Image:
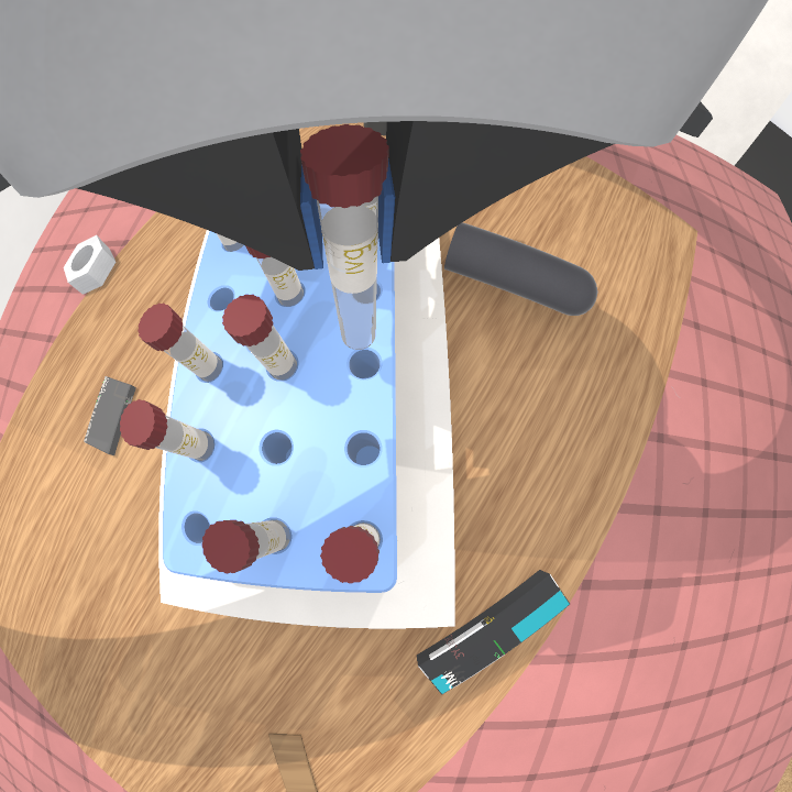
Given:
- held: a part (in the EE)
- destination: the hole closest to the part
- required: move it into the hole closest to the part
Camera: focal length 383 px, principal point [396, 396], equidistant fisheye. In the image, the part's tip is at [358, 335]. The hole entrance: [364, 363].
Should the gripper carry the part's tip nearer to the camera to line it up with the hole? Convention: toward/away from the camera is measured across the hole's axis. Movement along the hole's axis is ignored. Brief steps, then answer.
Tip at [358, 335], hole at [364, 363]
Gap along the axis ≈ 22.1 mm
Pushed straight in, it lands at [363, 358]
Its miss has a component of 4.7 px further from the camera
Scale that way ≈ 2.36 px/mm
Offset = 4.7 / 2.36 = 2.0 mm
=> Yes

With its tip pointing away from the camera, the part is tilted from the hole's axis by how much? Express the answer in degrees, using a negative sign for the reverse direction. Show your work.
If it were straight, the part would be seen about 26° from end-on
It's seen about 24° from end-on
Its tail end leans 26 - 24 = 2° nearer to the camera, so its tip points further from the camera
=> 2

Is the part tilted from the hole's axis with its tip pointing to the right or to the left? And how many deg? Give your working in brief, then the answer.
Tip at [358, 335]
50 mm back along its center line: [351, 246]
If it were straight, that would be at [340, 242]
The difference has a component of 10.3 px to the right
At about 4.48 px/mm, that's 10.3 / 4.48 = 2.3 mm
Its tail end leans asin(2.3 / 50) = 3° that way, so its tip points to the left
=> 3 degrees left
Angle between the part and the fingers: 0 degrees
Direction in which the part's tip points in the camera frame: [-0.05, 0.25, 0.97]
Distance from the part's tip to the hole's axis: 2.0 mm
